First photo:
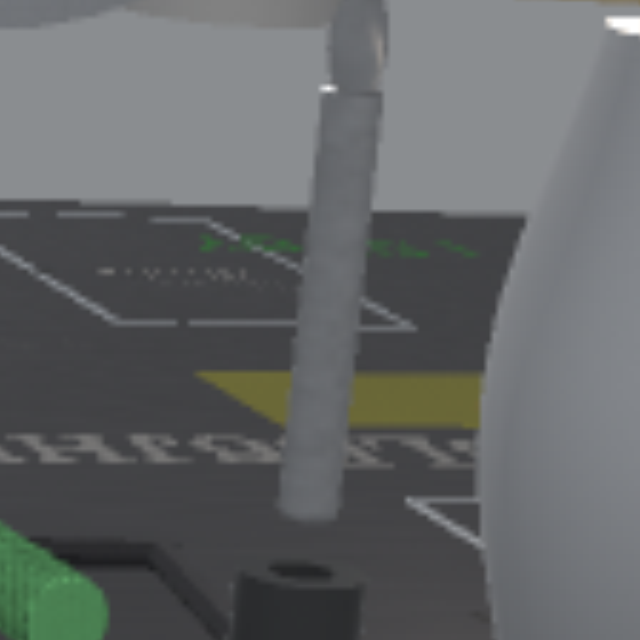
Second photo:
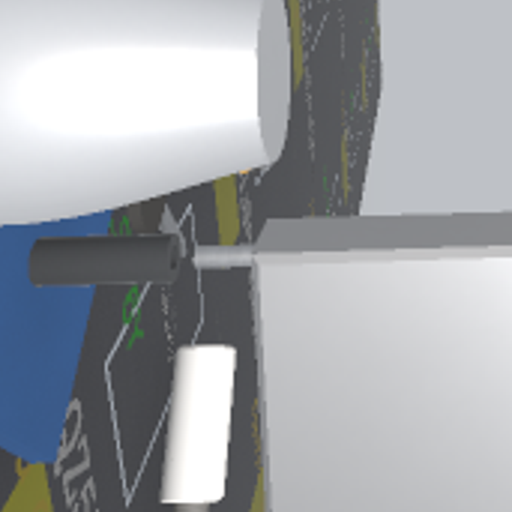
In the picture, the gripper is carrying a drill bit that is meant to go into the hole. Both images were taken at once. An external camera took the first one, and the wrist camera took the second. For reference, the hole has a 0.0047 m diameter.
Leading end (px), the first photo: (307, 516)
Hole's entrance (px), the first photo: (301, 571)
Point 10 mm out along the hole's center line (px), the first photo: (316, 432)
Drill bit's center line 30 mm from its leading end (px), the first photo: (353, 92)
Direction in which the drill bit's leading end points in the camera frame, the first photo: [-0.08, 0.98, 0.19]
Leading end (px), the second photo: (194, 257)
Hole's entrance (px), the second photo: (174, 257)
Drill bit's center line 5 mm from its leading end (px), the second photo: (220, 256)
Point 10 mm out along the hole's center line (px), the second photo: (226, 256)
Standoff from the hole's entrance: 4.0 mm
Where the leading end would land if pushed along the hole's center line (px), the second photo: (174, 257)
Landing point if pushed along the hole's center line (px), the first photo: (301, 571)
